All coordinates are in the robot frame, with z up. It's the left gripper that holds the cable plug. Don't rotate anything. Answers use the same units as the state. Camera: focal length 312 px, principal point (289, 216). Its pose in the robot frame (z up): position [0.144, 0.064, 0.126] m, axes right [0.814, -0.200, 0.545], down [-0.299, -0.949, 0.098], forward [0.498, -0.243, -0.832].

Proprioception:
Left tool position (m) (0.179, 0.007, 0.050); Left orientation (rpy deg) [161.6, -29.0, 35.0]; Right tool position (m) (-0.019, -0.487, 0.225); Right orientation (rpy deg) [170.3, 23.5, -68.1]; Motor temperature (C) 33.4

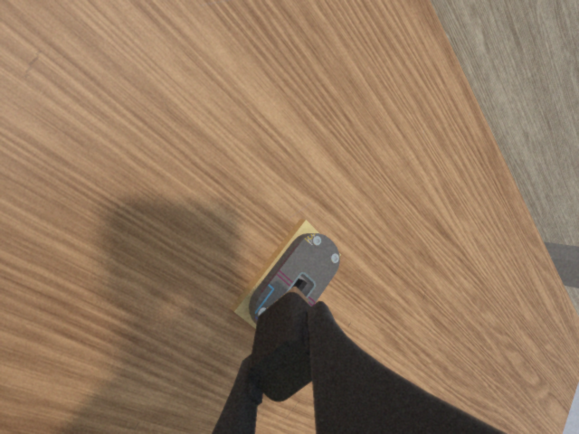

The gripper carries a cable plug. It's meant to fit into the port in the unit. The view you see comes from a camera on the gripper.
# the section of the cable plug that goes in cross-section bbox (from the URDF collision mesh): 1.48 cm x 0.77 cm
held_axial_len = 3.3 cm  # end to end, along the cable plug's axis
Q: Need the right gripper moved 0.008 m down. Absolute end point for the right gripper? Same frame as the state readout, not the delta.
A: (-0.019, -0.487, 0.217)
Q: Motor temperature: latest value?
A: 33.4 C
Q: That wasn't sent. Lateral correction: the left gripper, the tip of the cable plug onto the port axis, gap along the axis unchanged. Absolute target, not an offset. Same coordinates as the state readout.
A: (0.193, 0.001, 0.053)
